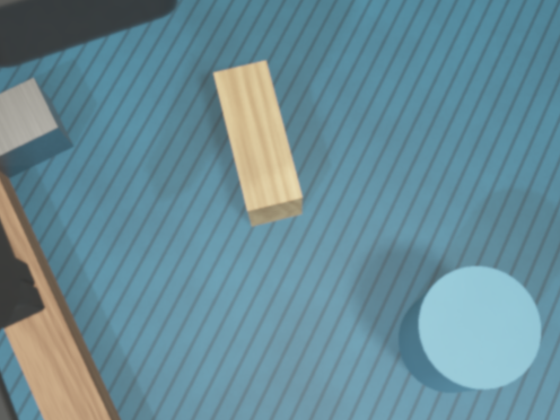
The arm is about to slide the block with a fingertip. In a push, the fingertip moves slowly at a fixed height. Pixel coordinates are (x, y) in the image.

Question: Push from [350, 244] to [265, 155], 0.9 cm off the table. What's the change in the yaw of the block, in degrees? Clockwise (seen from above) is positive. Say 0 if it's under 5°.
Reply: 27
